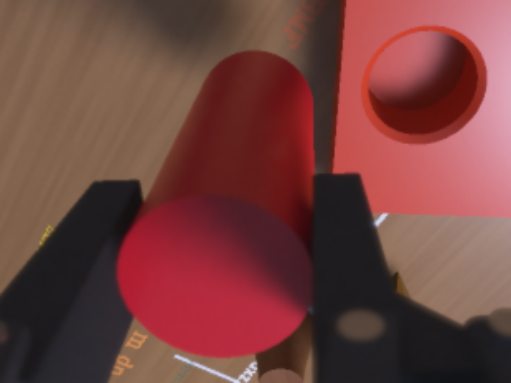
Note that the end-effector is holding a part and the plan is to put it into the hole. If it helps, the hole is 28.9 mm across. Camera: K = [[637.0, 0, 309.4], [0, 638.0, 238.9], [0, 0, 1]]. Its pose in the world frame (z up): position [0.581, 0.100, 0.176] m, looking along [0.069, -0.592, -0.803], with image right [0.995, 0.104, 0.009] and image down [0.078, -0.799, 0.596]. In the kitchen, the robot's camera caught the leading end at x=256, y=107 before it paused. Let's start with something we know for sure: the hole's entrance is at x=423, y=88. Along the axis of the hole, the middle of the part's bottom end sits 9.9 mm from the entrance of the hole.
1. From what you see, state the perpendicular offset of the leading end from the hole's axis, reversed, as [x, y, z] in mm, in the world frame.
[42.8, 5.1, 0.0]

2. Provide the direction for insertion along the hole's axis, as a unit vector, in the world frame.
[0.00, 0.00, -1.00]

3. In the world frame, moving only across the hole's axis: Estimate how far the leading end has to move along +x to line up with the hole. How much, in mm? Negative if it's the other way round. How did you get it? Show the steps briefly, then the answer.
Move right ≈ 42.8 mm, along [0.97, 0.24, 0.00]
Move farther from the camera ≈ 5.4 mm, along [0.24, -0.97, 0.00]
x: 42.8 × 0.97 + 5.4 × 0.24 = 42.8 mm
Answer: +42.8

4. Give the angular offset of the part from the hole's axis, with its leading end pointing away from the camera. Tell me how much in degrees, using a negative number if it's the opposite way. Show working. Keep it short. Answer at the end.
If it were straight, the part would be seen about 25° from end-on
It's seen about 19° from end-on
Its tail end leans 25 - 19 = 6° closer to the camera, so its leading end points farther from the camera
Answer: +6
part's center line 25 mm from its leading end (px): x=247, y=145
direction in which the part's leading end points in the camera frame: [0.00, -0.50, 0.86]
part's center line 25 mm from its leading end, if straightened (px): x=250, y=157
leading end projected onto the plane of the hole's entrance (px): x=258, y=91
